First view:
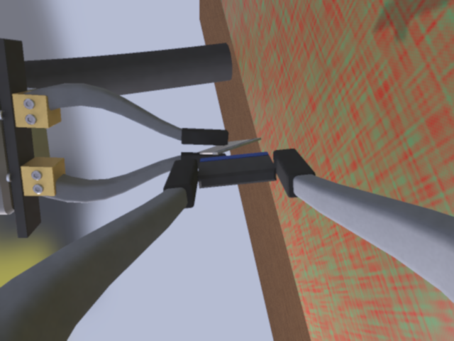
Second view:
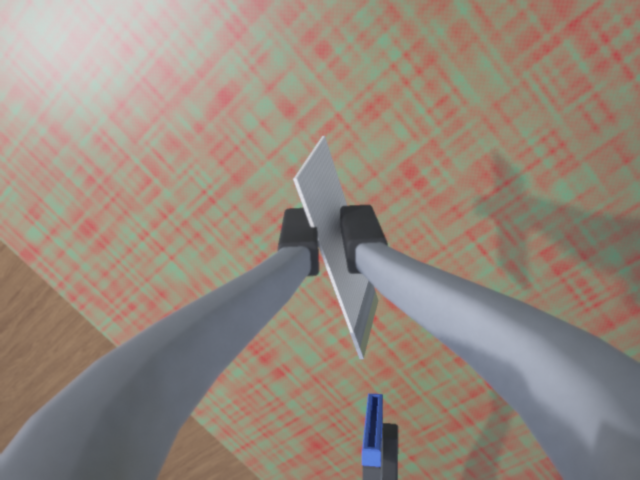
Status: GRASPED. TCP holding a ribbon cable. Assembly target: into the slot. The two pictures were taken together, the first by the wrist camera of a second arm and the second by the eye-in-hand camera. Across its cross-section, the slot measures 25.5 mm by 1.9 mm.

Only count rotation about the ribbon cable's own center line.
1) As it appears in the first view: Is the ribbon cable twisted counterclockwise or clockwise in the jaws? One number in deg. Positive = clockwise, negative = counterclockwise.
-17

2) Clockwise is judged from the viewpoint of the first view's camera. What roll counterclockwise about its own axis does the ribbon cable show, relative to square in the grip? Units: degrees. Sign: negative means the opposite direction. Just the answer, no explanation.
17

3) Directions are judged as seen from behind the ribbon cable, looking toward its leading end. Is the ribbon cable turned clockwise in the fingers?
yes
